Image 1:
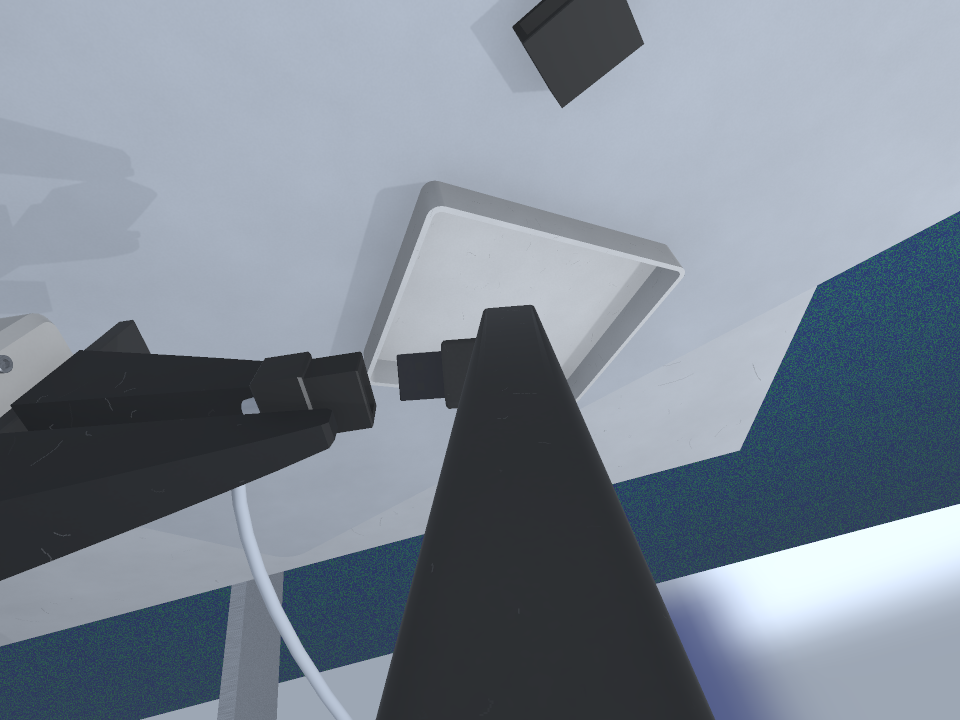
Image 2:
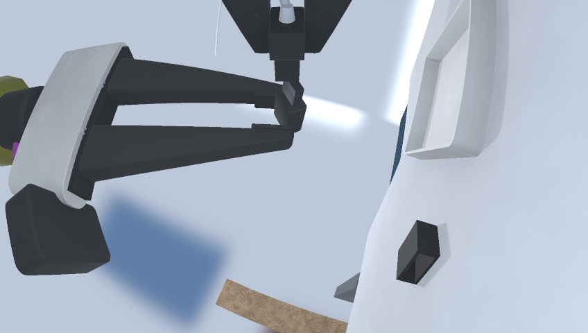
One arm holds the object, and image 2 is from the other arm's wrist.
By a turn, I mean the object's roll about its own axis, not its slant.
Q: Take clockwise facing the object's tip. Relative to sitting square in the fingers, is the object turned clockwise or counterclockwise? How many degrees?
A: 27° counterclockwise
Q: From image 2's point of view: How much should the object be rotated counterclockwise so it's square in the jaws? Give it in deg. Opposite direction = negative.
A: -27
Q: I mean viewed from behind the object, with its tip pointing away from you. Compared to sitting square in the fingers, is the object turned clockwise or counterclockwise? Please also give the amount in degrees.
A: 27° clockwise
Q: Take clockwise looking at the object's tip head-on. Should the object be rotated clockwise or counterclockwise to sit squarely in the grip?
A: clockwise
